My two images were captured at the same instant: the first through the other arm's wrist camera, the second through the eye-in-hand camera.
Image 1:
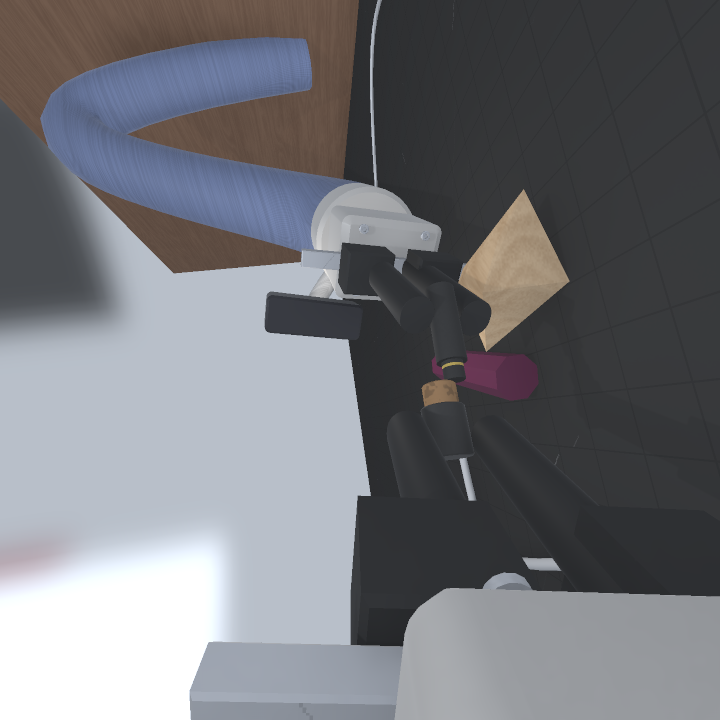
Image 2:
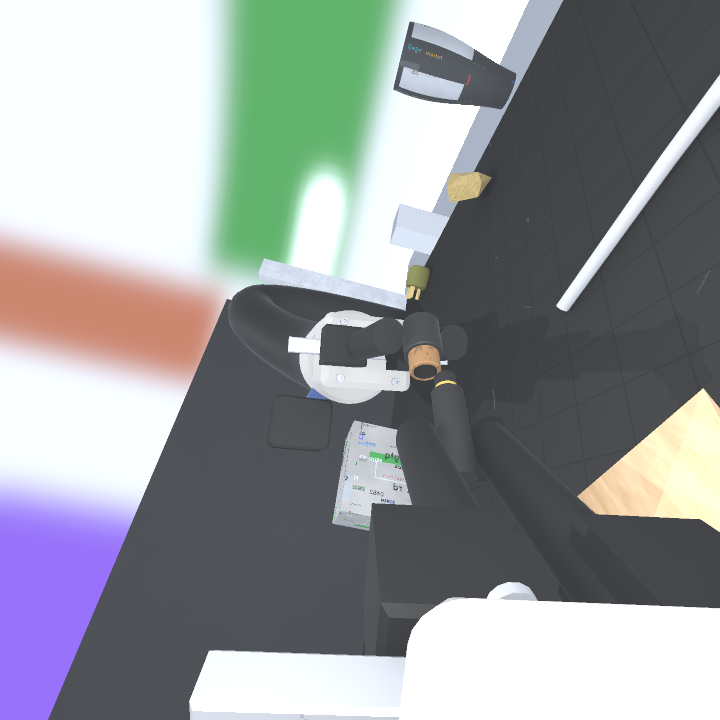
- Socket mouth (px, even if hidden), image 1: (438, 384)
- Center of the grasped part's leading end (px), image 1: (455, 380)
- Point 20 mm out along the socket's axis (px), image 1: (428, 332)
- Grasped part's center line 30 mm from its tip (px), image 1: (441, 304)
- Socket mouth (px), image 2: (425, 371)
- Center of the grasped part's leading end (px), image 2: (444, 376)
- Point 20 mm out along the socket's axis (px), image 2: (430, 420)
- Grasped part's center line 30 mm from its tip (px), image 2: (456, 457)
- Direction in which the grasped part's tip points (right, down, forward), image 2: [0.03, -0.78, 0.62]
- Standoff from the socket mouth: 2 mm
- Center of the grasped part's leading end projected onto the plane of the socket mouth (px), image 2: (444, 372)
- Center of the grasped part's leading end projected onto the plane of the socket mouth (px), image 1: (456, 384)

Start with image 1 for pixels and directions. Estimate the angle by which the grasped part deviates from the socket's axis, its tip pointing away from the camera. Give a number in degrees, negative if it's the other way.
+0.8

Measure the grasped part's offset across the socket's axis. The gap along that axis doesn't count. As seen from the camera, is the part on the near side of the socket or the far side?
far

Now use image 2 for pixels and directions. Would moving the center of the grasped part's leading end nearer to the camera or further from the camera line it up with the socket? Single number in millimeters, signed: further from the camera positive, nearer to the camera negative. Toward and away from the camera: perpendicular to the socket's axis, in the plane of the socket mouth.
-2
